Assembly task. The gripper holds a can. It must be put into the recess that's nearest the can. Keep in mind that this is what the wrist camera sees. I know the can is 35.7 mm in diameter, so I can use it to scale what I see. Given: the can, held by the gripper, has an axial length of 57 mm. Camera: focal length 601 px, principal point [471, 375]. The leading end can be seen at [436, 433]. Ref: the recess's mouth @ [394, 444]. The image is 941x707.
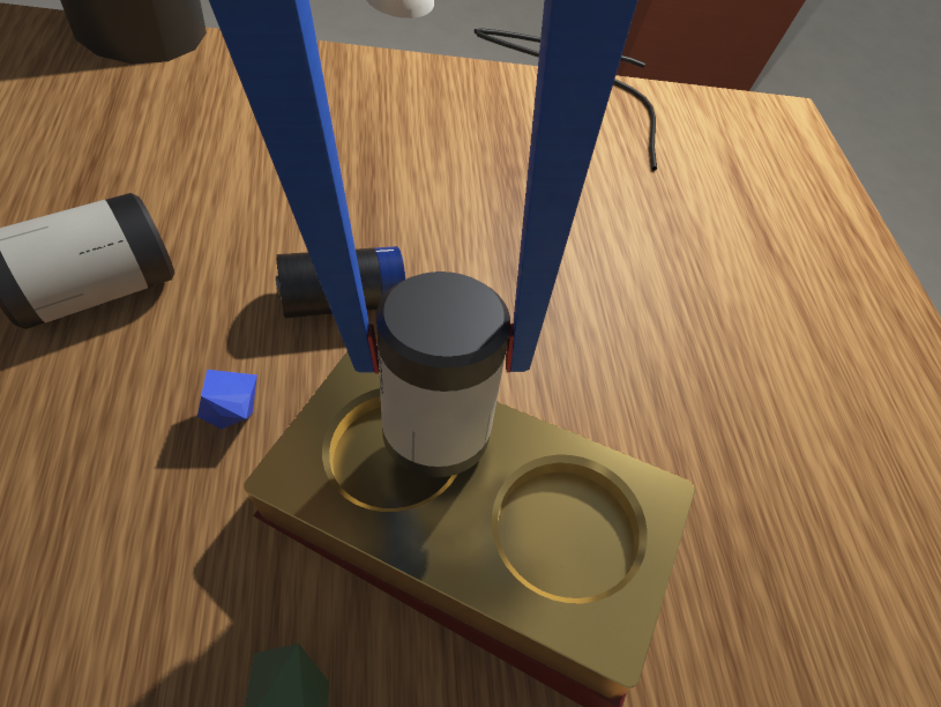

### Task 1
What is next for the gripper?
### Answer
Swing the can's tail end 5 deg left and 3 deg toward the camera, pivoting on its leading end. Shift the can 14 mm left. Then push it straight in.
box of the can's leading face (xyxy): [389, 396, 483, 474]
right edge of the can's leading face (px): [482, 429]
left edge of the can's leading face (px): [388, 438]
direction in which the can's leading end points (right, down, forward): [-0.08, 0.64, 0.77]
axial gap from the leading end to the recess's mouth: 3 mm
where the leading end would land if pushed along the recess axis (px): [436, 438]
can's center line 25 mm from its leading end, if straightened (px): [433, 391]
